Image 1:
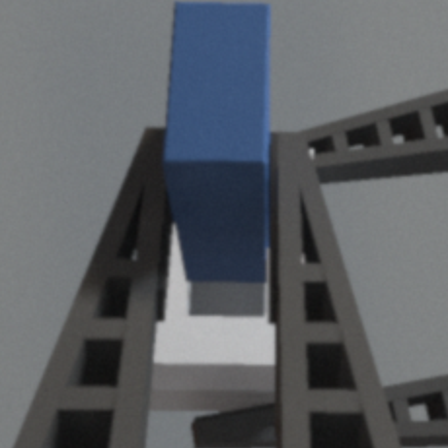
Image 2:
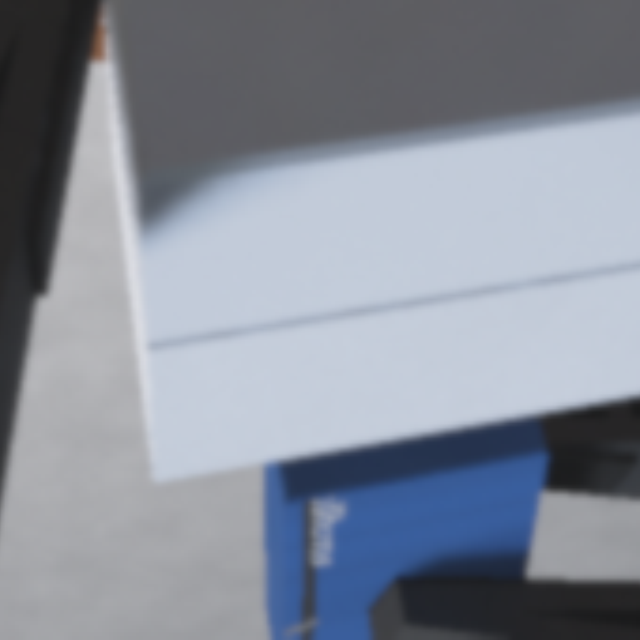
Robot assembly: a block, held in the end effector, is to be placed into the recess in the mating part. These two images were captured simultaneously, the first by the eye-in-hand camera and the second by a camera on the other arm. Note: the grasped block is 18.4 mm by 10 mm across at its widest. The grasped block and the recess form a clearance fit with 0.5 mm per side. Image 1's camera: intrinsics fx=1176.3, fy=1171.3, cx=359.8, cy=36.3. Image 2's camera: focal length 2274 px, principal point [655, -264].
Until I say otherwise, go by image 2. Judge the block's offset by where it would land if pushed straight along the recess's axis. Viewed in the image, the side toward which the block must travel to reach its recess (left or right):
Left
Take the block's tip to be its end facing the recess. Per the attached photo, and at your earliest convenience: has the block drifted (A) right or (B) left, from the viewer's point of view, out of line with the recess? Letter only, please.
A
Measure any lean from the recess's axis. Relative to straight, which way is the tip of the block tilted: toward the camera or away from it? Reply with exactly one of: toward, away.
toward
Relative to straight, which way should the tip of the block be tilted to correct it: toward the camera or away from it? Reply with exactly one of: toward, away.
away
